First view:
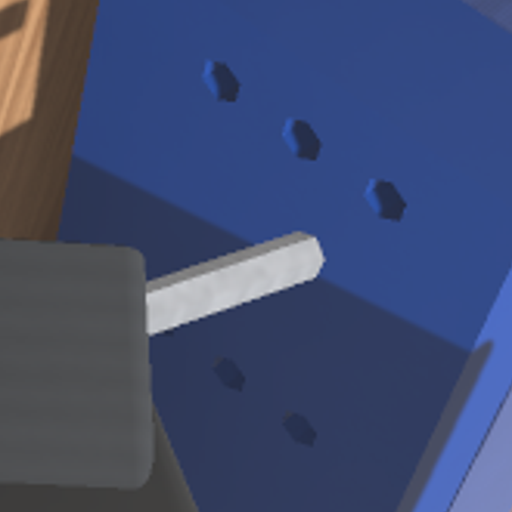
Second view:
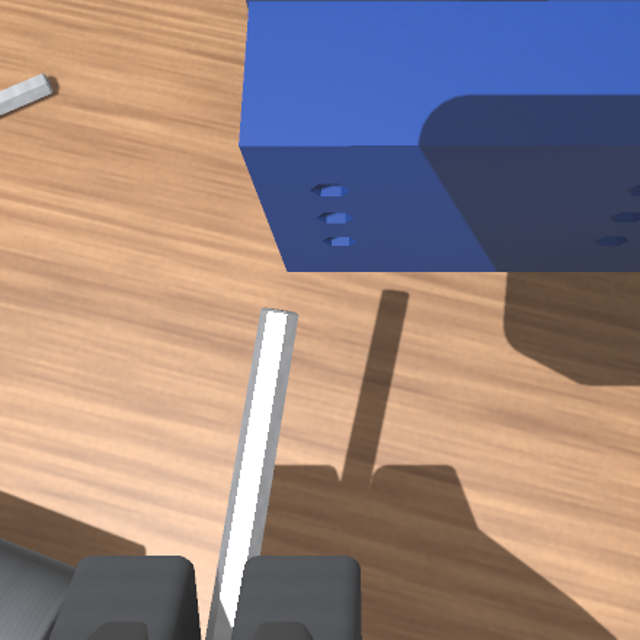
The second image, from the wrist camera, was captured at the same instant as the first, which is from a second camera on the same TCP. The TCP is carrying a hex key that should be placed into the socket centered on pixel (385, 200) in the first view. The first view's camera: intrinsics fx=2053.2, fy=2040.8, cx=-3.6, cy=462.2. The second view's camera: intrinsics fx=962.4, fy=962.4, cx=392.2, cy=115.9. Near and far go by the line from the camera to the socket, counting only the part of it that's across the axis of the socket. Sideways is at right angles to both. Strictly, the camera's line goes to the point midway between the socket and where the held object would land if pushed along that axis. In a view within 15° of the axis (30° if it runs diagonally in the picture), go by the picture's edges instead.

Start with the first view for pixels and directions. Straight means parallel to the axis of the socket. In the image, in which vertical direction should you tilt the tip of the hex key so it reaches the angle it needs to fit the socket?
Up
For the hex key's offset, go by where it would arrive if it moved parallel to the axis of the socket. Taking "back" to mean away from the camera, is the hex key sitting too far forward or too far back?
too far forward
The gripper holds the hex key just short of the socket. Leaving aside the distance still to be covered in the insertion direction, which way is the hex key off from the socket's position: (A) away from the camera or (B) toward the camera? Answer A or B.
B
